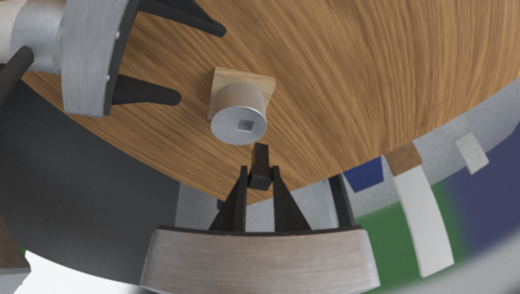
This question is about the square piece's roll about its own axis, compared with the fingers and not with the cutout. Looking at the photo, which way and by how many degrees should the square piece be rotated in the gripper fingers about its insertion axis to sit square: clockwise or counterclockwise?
counterclockwise, 16°
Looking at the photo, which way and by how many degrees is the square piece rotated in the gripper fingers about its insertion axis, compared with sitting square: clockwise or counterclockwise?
clockwise, 16°
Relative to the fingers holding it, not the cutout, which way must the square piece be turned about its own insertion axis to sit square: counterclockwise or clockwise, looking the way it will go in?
Counterclockwise
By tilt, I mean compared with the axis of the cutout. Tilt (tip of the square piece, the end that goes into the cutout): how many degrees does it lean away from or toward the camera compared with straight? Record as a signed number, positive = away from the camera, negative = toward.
11°
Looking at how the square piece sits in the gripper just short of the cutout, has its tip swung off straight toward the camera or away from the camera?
Its tip has swung 11° away from the camera.
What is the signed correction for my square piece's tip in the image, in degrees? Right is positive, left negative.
-3°
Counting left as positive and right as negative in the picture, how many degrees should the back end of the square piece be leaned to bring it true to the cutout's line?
-3°
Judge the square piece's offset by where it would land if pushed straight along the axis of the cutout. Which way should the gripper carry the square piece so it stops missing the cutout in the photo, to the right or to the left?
It should carry it to the left.
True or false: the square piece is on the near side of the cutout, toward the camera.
False
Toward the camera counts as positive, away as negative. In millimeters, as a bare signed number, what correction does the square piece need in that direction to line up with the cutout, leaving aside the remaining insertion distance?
18.6
